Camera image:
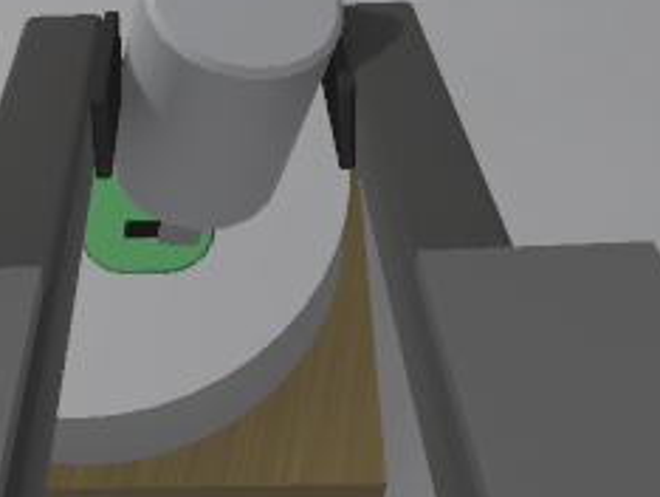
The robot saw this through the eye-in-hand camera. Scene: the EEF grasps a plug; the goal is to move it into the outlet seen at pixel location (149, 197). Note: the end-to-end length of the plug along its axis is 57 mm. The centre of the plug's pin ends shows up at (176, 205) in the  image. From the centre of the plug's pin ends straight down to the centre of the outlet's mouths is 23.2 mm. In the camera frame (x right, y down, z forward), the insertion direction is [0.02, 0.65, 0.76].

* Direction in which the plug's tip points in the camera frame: [-0.18, 0.64, 0.75]
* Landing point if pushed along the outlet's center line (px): (183, 273)
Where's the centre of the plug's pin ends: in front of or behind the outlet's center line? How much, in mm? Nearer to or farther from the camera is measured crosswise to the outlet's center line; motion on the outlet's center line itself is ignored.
In front, 15.7 mm
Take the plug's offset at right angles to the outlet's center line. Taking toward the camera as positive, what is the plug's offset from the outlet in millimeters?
15.7 mm
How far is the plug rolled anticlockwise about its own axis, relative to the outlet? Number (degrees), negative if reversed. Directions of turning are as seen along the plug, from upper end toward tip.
+1.4
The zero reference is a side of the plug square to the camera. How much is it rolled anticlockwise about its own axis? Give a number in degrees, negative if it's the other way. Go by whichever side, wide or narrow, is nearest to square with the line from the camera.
+15.5
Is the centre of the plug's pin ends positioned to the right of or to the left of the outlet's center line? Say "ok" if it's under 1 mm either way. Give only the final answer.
Right
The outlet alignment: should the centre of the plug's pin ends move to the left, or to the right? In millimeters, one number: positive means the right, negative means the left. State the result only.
-4.4
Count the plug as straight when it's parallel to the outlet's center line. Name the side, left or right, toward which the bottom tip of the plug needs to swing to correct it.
right
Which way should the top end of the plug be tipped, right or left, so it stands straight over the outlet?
It should be tipped left.
